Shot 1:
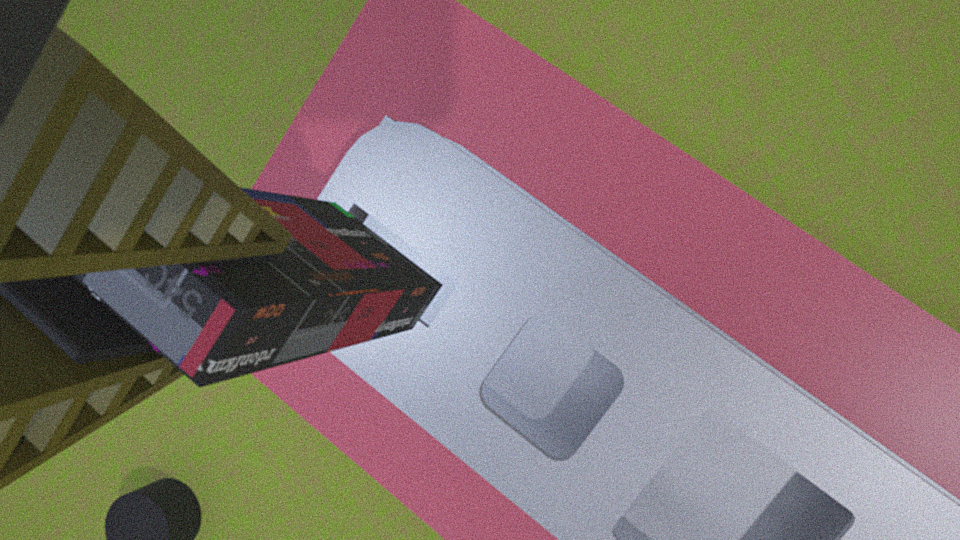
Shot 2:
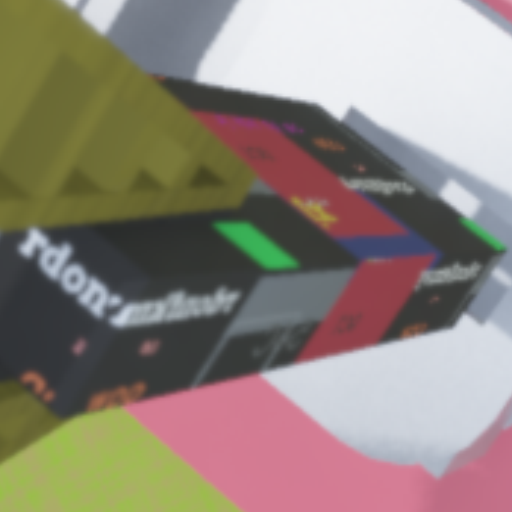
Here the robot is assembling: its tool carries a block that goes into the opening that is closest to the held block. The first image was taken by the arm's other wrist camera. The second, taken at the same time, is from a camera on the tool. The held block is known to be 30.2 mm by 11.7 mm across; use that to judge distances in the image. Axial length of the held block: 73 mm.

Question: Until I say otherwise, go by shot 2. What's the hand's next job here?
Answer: It's lined up and straight, so slide it straight in.
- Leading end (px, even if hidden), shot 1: [375, 265]
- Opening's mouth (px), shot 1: [390, 264]
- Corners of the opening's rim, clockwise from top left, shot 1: [353, 202], [459, 282], [427, 328], [324, 247]
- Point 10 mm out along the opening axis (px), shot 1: [372, 265]
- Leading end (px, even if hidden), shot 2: [388, 213]
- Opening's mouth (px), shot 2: [415, 214]
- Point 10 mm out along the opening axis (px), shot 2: [383, 214]
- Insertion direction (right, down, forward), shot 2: [0.26, -0.02, 0.97]
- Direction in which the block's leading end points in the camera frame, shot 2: [0.26, -0.02, 0.96]
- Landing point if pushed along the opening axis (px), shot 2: [415, 214]
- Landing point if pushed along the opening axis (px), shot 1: [390, 264]
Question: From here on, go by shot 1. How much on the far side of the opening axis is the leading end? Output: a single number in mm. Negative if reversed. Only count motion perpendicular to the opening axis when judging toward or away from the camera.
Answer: 0.0
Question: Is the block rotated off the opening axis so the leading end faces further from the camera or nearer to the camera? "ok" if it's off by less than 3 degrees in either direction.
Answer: ok
